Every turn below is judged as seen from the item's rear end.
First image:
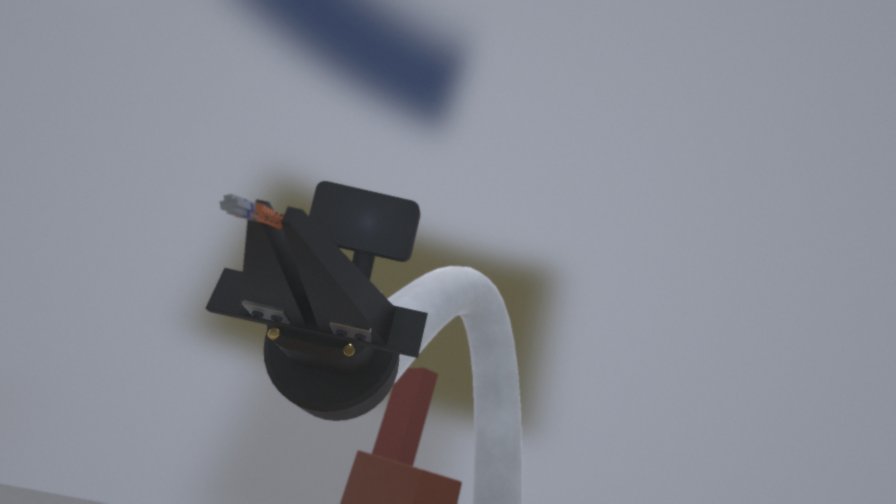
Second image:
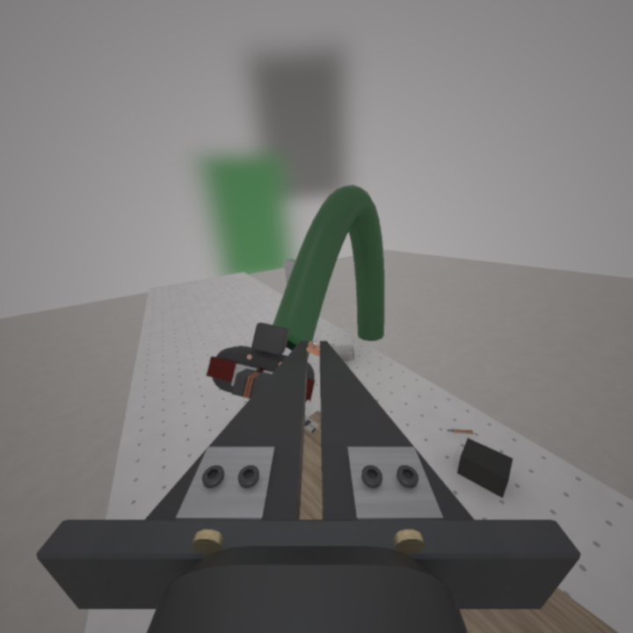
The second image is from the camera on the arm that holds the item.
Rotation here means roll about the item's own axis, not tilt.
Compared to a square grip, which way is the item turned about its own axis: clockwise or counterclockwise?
clockwise

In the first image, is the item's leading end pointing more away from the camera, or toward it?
toward
